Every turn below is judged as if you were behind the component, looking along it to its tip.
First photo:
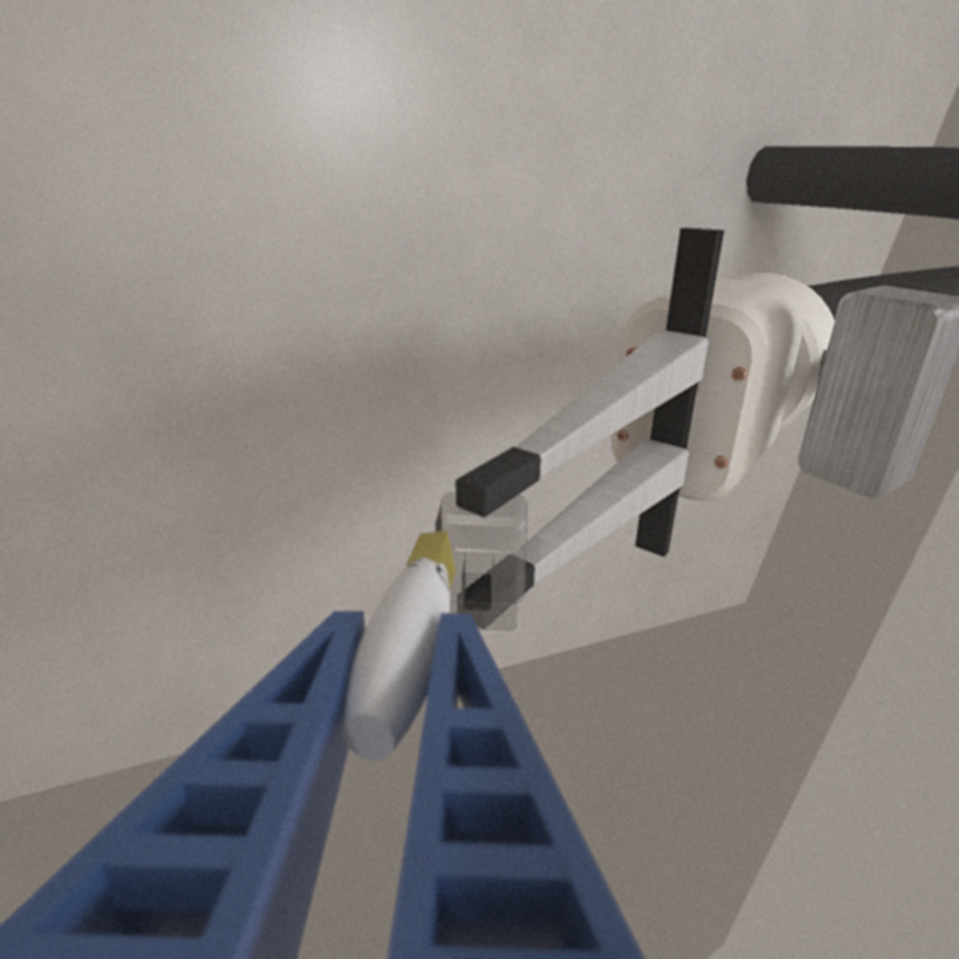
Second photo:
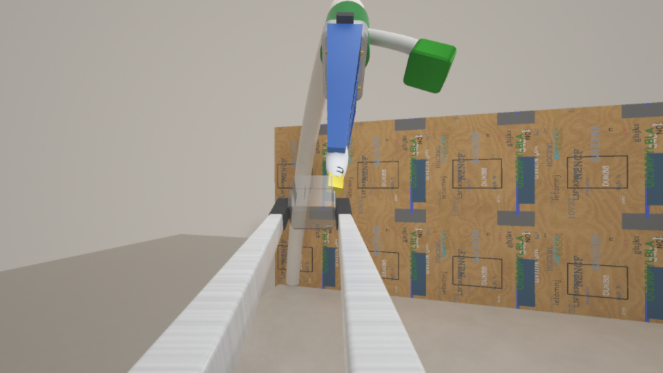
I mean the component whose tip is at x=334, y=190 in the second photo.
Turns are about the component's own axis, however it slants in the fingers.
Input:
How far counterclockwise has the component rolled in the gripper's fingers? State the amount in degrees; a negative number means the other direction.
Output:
+10.5
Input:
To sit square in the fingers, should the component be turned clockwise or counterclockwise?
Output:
Clockwise
